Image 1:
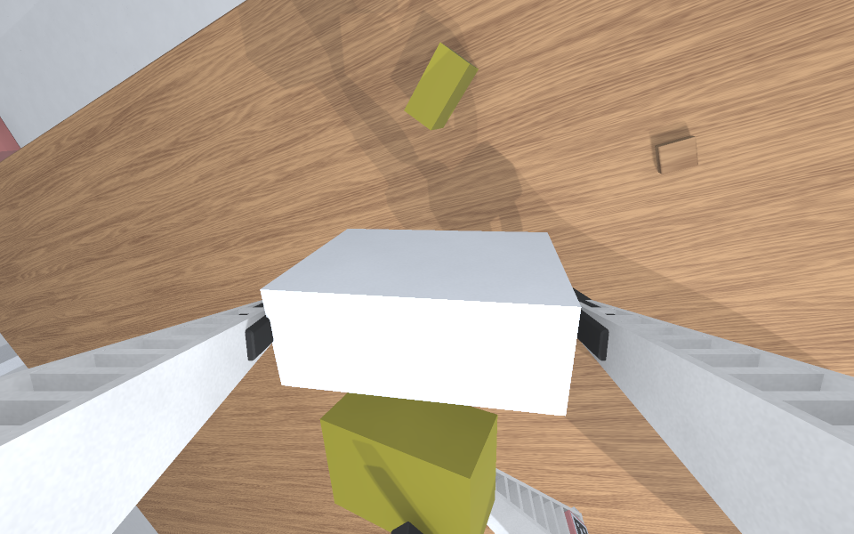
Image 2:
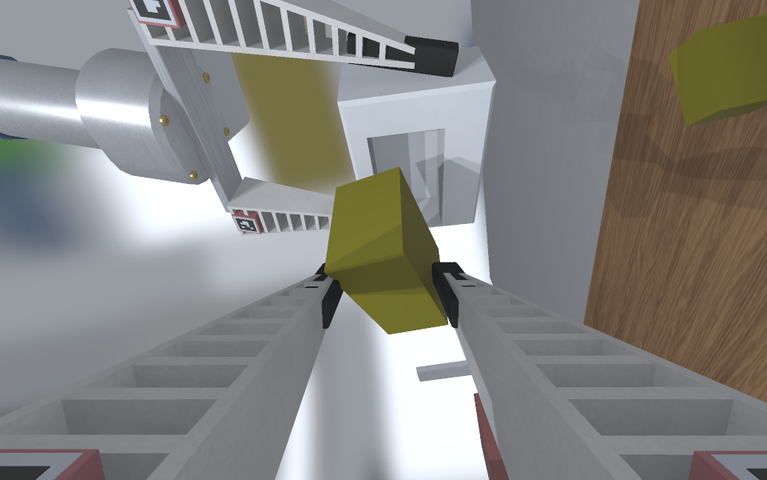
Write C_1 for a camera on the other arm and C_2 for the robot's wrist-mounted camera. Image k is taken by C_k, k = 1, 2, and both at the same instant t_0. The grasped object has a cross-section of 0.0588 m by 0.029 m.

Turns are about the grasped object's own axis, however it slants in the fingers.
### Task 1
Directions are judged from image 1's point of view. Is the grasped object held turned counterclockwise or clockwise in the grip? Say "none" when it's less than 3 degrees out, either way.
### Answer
Clockwise
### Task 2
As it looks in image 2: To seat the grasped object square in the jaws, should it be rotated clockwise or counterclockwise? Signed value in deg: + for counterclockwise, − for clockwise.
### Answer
-21.8
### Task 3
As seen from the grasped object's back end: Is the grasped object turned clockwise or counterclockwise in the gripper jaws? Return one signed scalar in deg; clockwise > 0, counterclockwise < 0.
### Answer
-21.8
